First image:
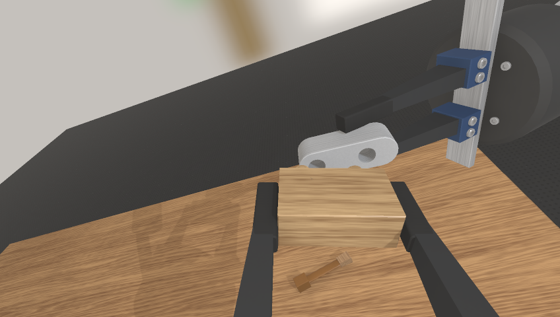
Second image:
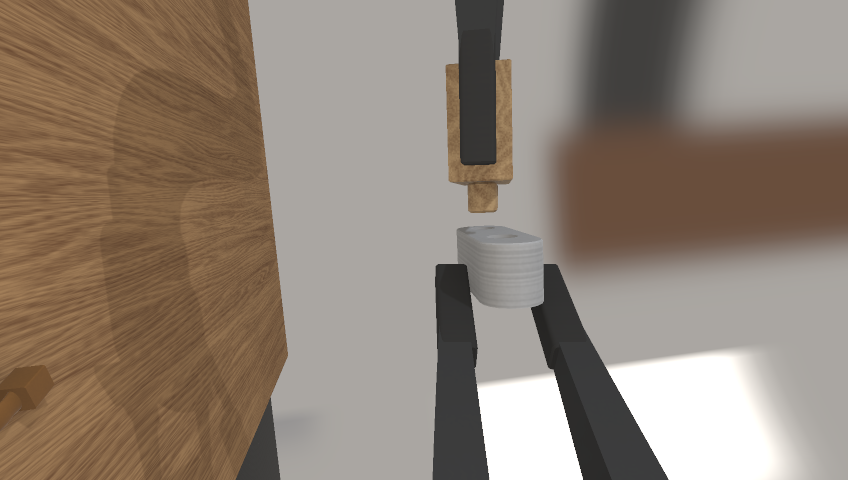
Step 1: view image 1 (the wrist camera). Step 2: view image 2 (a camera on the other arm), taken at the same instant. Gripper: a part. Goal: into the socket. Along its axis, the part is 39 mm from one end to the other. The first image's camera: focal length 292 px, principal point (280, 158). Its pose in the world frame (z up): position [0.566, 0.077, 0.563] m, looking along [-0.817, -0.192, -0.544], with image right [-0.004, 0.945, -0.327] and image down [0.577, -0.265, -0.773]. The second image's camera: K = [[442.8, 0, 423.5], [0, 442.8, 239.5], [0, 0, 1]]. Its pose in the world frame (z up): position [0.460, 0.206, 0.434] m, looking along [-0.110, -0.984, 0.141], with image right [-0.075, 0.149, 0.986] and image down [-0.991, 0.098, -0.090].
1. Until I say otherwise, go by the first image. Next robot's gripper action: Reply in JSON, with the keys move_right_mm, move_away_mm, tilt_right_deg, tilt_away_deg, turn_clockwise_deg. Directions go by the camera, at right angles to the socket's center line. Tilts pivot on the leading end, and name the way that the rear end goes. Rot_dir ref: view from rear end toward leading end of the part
{"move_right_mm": 7.9, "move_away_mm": 0.3, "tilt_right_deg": 1, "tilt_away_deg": 1, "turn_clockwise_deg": -15}

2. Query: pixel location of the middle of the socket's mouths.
(341, 161)

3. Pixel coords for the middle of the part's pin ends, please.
(327, 171)

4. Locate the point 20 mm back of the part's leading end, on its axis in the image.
(332, 198)

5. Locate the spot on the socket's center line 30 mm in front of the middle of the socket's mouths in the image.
(354, 201)

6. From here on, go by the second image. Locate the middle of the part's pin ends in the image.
(484, 210)

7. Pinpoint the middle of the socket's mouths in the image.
(491, 231)

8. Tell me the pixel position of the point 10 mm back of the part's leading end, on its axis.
(483, 178)

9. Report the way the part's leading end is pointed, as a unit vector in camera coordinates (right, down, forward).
[0.03, 0.99, 0.09]

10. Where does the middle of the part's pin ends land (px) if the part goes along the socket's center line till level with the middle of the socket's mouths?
(485, 229)

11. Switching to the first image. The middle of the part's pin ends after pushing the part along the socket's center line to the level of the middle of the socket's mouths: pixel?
(326, 164)
